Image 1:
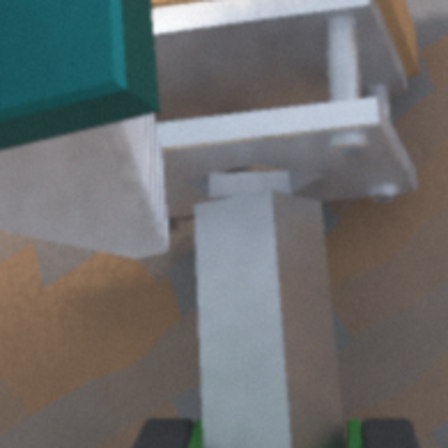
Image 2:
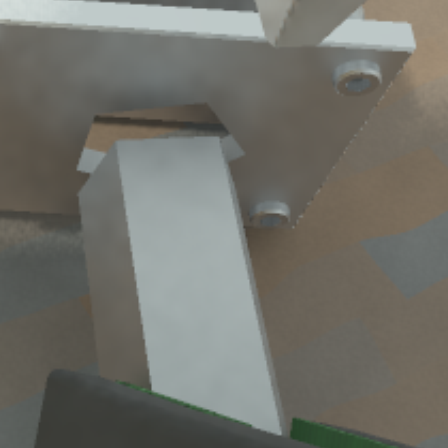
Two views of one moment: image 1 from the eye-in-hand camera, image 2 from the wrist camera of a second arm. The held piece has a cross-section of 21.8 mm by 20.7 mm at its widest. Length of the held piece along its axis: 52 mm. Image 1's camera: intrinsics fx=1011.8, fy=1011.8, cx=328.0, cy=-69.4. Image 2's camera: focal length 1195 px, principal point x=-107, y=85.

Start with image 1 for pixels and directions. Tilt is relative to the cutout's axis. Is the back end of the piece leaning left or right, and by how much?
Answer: Right, 2°
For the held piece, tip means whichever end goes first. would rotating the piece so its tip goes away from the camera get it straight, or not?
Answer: no
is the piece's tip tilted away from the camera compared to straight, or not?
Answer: yes
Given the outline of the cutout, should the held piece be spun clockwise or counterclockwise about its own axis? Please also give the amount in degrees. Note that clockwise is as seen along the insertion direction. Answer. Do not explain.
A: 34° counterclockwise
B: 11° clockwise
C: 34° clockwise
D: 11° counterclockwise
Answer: D
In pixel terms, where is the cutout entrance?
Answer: x=252, y=182
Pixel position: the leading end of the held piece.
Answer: x=253, y=209
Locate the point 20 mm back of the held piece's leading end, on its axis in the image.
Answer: x=262, y=334
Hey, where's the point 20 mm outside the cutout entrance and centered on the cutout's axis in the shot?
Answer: x=256, y=306
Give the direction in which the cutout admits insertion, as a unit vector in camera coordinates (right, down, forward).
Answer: [-0.06, -0.89, 0.45]
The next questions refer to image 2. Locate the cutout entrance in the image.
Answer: x=157, y=148
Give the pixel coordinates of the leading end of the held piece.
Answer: x=159, y=176
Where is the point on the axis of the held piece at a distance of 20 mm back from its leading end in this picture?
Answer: x=181, y=308
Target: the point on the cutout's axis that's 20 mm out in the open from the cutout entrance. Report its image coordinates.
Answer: x=169, y=278
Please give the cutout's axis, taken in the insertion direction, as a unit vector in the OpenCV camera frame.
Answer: [0.05, -0.82, 0.57]
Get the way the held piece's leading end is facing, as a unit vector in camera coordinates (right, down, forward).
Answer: [-0.01, -0.79, 0.61]
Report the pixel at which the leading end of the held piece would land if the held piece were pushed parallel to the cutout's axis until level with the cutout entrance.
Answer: x=156, y=148
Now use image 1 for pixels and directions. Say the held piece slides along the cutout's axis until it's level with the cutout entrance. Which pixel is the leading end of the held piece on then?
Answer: x=253, y=182
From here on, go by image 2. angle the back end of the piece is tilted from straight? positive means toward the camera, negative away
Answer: +2°
